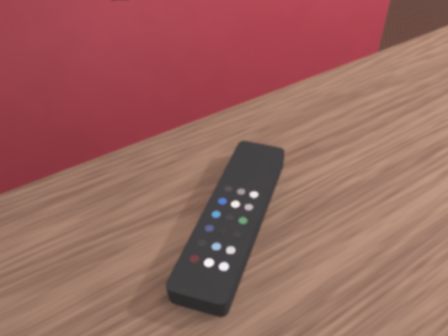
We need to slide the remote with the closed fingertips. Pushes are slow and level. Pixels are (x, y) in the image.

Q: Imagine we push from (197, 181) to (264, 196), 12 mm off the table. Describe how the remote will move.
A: It slides, and turns clockwise by about 30° (seen from above).
